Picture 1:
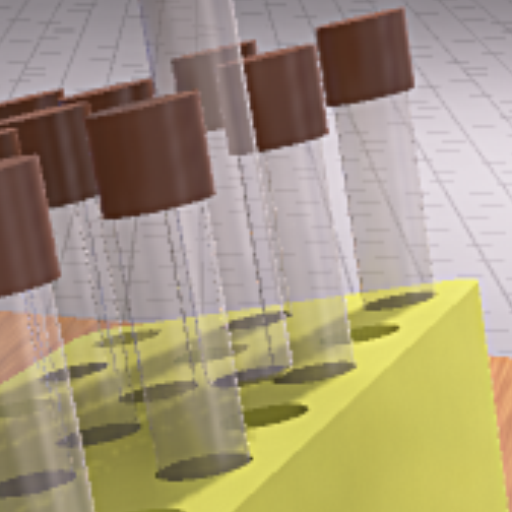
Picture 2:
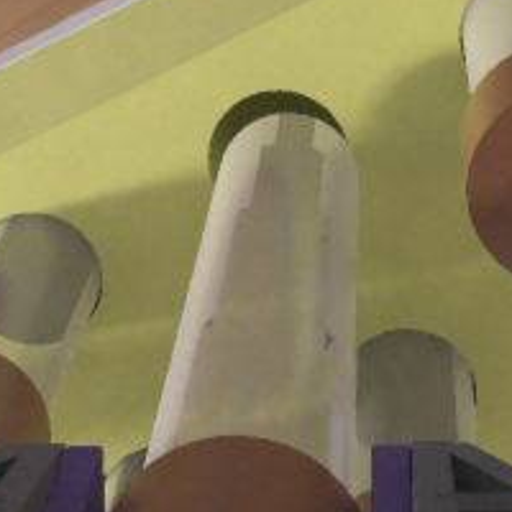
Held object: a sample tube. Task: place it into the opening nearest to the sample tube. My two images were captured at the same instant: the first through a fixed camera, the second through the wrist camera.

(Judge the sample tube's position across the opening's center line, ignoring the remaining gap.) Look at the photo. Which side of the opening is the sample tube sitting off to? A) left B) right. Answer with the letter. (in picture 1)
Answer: A
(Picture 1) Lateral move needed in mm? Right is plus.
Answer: 1.0 mm
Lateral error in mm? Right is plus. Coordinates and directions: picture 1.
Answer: -1.0 mm
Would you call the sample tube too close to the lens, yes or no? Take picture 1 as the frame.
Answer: Yes
